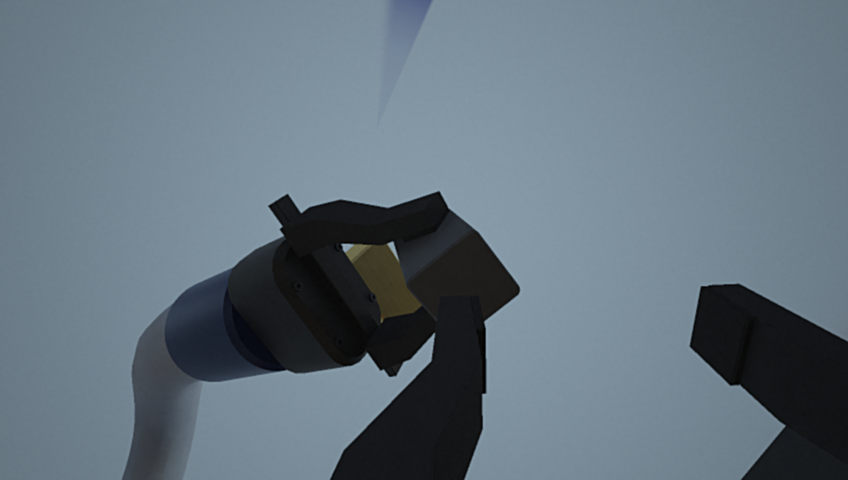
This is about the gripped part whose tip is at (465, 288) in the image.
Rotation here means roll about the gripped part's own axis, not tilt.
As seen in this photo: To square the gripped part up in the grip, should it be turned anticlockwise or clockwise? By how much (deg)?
clockwise, 8 degrees
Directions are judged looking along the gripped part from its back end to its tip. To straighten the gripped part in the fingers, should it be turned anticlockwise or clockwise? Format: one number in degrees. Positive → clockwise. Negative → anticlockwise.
-8
